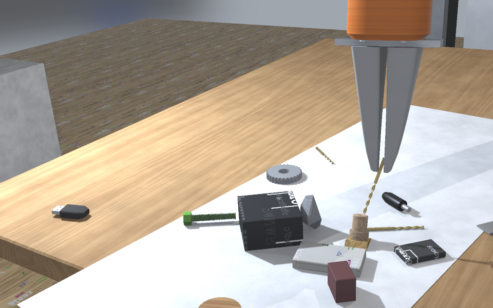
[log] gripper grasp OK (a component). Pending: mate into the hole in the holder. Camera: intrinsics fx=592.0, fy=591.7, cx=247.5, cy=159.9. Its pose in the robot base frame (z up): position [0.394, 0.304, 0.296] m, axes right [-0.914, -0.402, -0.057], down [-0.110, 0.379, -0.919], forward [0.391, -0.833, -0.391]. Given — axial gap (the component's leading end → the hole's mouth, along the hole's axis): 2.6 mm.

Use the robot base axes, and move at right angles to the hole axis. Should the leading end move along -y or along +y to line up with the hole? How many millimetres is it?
Can't tell exactly from this view: somewhere between 12.0 mm -y and 3.0 mm +y. A closer look or another angle would help.
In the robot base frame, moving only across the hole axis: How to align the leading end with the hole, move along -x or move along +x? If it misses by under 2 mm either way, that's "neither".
+x
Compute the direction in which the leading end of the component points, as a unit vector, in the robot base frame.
[0.25, 0.31, -0.92]
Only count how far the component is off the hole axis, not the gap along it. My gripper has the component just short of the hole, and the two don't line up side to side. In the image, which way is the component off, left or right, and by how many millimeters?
Right, 3.0 mm
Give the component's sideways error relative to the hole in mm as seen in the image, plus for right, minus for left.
+3.0 mm
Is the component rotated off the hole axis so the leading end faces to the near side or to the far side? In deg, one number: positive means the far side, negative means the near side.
+2
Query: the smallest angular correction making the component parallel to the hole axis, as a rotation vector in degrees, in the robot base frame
[-1, 14, 5]
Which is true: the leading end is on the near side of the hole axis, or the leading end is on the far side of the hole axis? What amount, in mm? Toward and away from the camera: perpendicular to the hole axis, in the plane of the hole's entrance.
Can't tell exactly from this view: probably between 11.0 mm to the near side and 10.0 mm to the far side. A closer look or another angle would help.
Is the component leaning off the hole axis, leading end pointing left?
yes
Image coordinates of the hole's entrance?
(360, 215)
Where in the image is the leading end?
(363, 213)
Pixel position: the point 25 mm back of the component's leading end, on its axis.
(373, 188)
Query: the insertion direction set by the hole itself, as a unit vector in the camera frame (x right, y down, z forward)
[-0.06, 0.99, 0.11]
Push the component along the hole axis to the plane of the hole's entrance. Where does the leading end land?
(363, 216)
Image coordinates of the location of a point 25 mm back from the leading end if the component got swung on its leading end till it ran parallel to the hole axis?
(366, 187)
